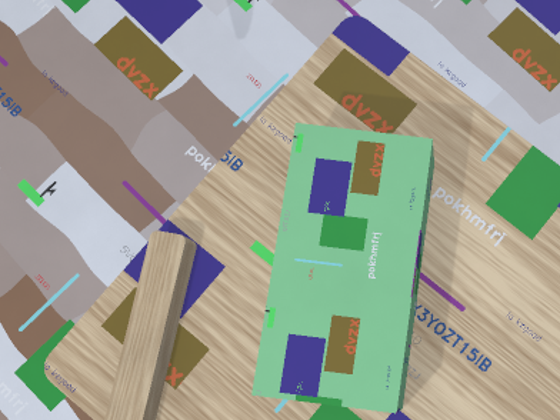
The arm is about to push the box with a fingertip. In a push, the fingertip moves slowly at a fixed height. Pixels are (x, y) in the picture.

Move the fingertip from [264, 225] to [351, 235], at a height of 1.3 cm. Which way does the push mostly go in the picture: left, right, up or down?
right

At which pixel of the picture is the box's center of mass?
[350, 270]

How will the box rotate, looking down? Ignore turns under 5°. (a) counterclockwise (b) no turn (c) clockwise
c
